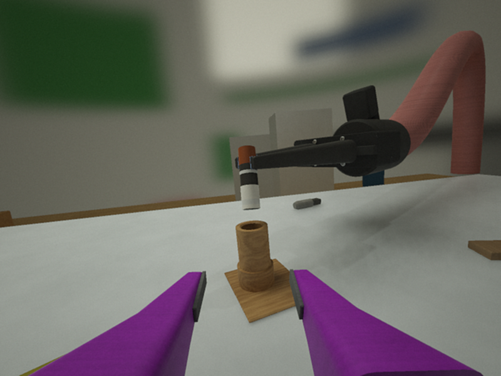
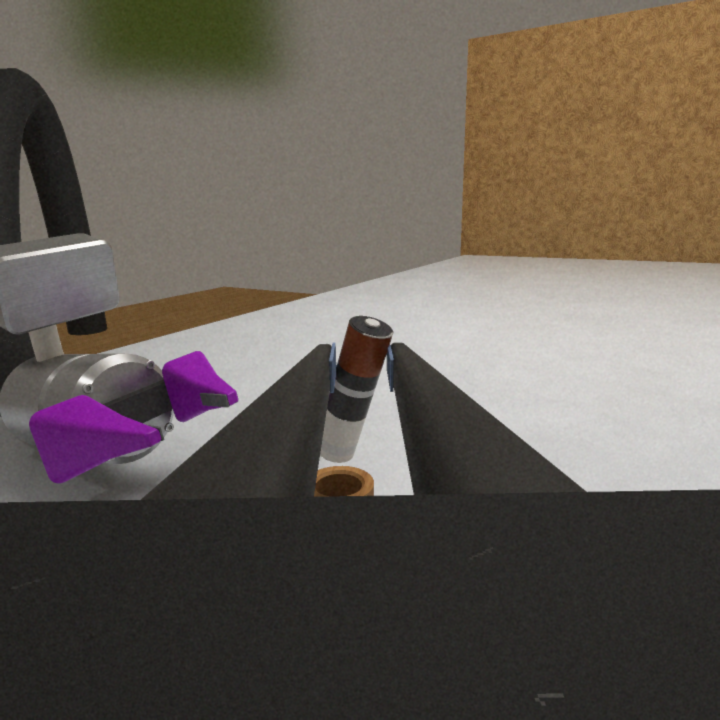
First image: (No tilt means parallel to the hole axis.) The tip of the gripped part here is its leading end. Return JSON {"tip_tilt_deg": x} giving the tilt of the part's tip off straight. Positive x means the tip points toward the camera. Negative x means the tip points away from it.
{"tip_tilt_deg": 20}
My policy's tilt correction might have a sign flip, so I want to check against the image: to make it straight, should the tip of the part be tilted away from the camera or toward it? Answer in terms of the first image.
The tip should be tilted away from the camera.
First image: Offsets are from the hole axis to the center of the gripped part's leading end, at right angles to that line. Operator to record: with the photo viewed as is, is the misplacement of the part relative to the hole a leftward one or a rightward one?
Rightward
